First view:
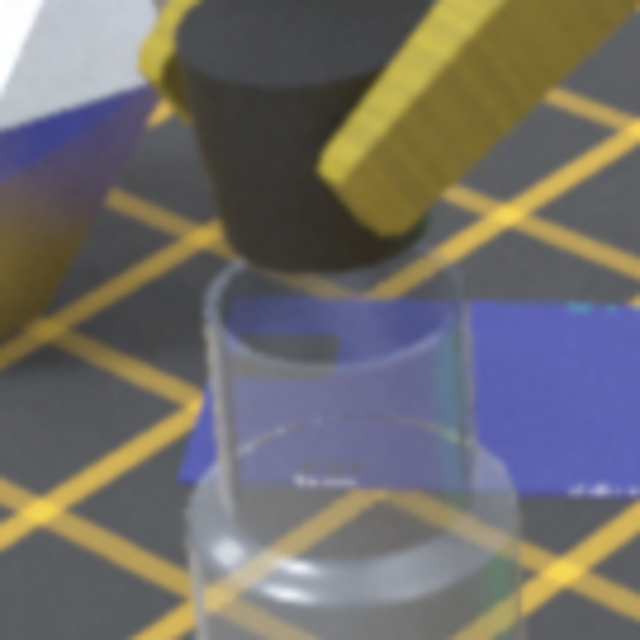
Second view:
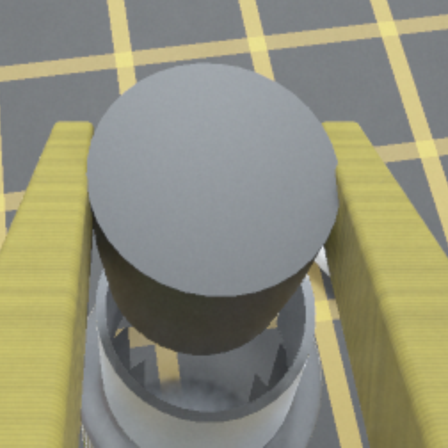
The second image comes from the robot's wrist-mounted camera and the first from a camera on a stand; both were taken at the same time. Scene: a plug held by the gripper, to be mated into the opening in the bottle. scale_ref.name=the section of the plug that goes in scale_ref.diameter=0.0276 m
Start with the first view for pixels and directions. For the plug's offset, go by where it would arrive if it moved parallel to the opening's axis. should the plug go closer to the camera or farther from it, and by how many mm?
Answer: farther from the camera, 2.2 mm
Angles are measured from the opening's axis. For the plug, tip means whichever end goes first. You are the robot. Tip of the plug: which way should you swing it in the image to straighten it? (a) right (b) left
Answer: b
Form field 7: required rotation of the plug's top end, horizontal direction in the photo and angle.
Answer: Right, 2°
